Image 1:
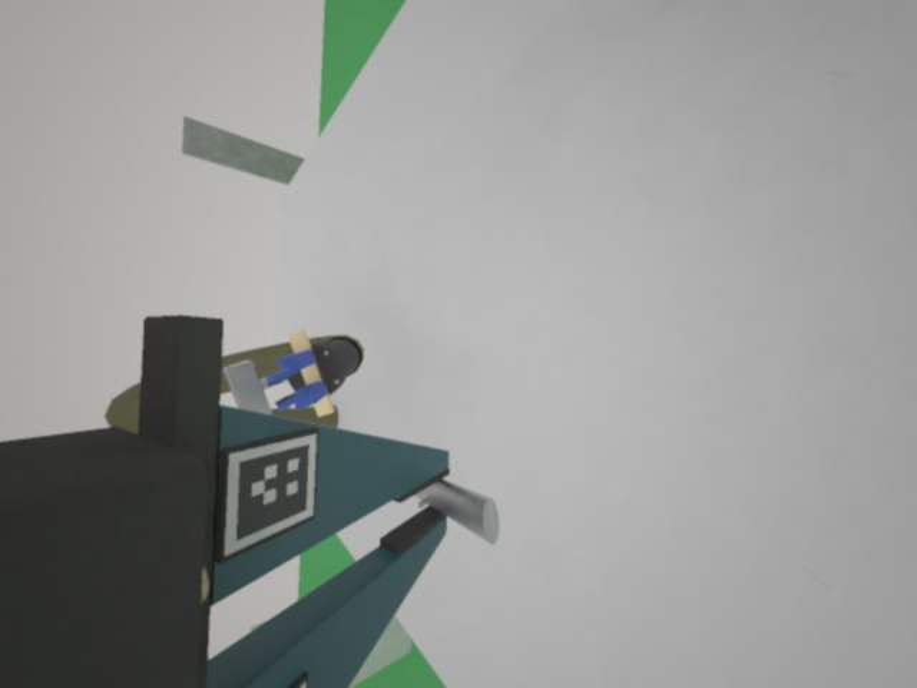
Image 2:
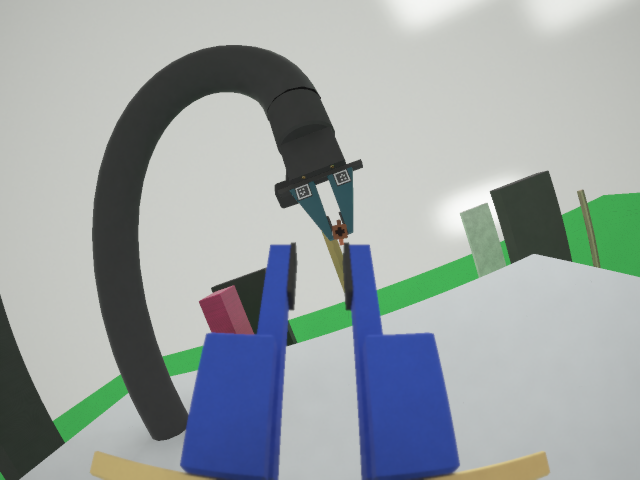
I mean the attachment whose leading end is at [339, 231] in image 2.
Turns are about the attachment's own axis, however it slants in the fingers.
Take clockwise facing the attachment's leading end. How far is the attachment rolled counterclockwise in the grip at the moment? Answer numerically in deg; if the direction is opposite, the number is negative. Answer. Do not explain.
-13
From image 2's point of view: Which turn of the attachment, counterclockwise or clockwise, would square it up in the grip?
counterclockwise
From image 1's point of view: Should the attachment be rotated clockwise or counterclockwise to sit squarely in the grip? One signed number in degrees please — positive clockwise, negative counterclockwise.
+13
